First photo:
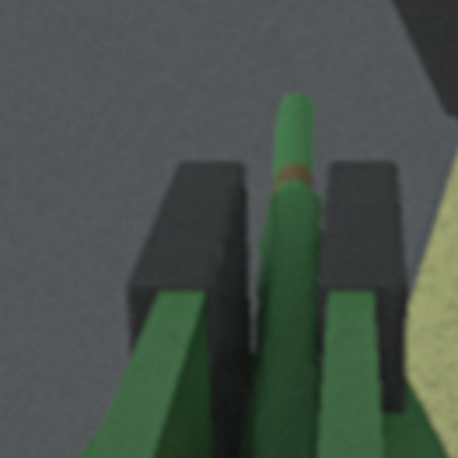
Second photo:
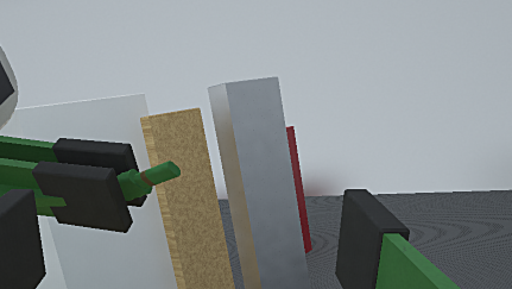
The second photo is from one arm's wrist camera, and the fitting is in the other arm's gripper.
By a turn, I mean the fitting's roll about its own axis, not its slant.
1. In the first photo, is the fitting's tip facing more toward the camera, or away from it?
away

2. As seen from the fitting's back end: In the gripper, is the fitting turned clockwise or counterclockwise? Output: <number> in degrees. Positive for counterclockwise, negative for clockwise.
-13

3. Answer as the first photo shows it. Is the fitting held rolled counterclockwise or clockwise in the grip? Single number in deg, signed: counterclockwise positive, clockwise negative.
-13

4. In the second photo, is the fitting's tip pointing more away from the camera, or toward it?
toward

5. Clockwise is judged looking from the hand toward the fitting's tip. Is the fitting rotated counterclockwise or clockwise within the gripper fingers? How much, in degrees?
clockwise, 13°
